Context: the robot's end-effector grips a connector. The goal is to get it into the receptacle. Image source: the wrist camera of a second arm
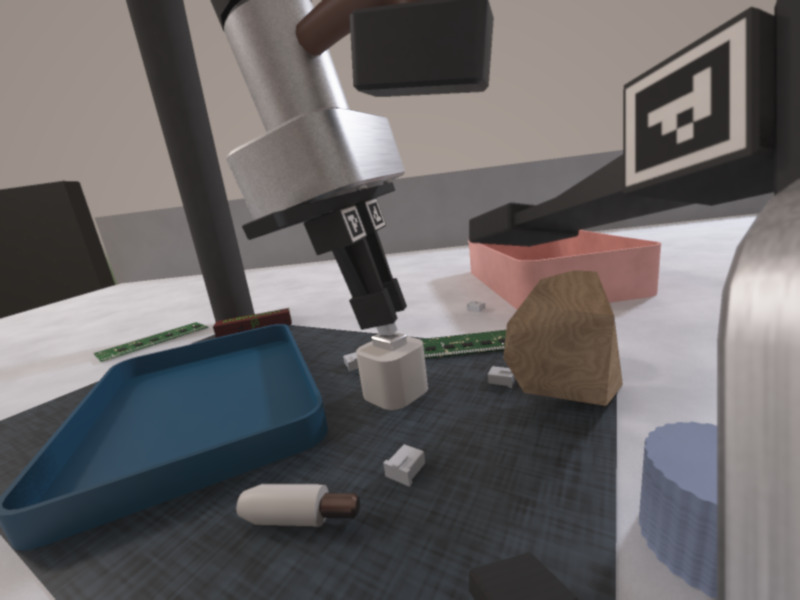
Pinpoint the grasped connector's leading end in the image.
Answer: (388, 332)
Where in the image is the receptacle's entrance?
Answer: (388, 335)
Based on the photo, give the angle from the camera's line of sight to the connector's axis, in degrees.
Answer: 71
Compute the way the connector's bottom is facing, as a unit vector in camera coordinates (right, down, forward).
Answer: [0.33, 0.90, 0.27]
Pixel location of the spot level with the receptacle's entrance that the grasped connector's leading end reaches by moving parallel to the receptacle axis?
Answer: (389, 341)
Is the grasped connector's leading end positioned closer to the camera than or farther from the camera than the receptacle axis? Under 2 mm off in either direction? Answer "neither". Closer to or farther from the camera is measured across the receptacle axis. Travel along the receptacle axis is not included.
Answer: closer
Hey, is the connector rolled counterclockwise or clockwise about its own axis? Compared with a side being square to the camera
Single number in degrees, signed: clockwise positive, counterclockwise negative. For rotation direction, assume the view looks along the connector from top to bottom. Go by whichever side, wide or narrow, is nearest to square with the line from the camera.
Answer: -34
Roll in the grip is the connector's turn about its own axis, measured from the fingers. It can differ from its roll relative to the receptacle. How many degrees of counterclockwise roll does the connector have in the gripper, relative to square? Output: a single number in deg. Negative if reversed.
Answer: -27
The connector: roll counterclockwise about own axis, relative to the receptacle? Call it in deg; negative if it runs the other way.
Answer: -3
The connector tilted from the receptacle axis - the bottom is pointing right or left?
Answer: right
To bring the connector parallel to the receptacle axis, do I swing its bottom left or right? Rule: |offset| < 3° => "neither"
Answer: left
